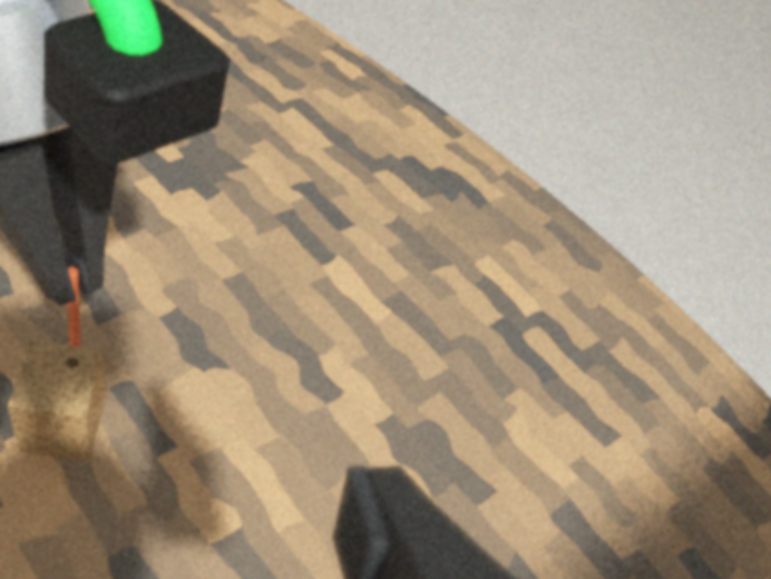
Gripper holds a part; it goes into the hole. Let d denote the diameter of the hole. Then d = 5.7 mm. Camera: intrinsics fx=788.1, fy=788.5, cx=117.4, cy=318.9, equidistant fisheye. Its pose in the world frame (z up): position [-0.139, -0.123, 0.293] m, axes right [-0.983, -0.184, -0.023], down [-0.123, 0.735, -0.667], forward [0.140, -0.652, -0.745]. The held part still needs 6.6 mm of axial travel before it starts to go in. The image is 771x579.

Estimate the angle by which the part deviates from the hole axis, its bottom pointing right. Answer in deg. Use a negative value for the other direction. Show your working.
Bottom at (75, 343)
30 mm back along its center line: (72, 293)
If it were straight, that would be at (70, 294)
The difference has a component of 2.0 px right
At about 2.56 px/mm, that's 2.0 / 2.56 = 0.8 mm
Its rear end leans asin(0.8 / 30) = 2° that way, so its bottom points left
Answer: -2
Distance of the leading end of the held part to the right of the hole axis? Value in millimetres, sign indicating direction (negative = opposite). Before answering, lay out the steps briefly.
Bottom at (75, 343), hole at (71, 362)
Gap along the axis ≈ 6.6 mm
Pushed straight in, it lands at (76, 353)
Its miss has a component of 5.6 px right
Scale that way ≈ 2.36 px/mm
Offset = 5.6 / 2.36 = 2.4 mm
Answer: 2.4
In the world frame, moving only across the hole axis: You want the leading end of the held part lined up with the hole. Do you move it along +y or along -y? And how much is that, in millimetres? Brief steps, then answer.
Move right ≈ -2.4 mm, along [-0.95, -0.30, 0.00]
Move to the far side ≈ -4.6 mm, along [0.30, -0.95, 0.00]
y: -2.4 × -0.3 + -4.6 × -0.95 = 5.1 mm
Answer: 5.1 mm +y
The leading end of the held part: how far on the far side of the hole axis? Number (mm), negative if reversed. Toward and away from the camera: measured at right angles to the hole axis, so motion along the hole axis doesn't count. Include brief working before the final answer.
Bottom at (75, 343), hole at (71, 362)
Gap along the axis ≈ 6.6 mm
Pushed straight in, it lands at (76, 353)
Its miss has a component of 8.4 px to the far side
Scale that way ≈ 1.83 px/mm
Offset = 8.4 / 1.83 = 4.6 mm
Answer: 4.6
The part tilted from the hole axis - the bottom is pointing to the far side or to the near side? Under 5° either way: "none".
none
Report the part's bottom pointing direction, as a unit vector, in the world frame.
[0.02, 0.02, -1.00]
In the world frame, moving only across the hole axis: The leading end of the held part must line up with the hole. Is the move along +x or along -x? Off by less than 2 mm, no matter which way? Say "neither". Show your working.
Move right ≈ -2.4 mm, along [-0.95, -0.30, 0.00]
Move to the far side ≈ -4.6 mm, along [0.30, -0.95, 0.00]
x: -2.4 × -0.95 + -4.6 × 0.3 = 0.9 mm
Answer: neither
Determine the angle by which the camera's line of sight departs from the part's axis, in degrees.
41
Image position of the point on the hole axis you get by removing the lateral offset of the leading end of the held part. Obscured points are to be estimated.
(70, 352)
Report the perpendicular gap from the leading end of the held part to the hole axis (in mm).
5.2
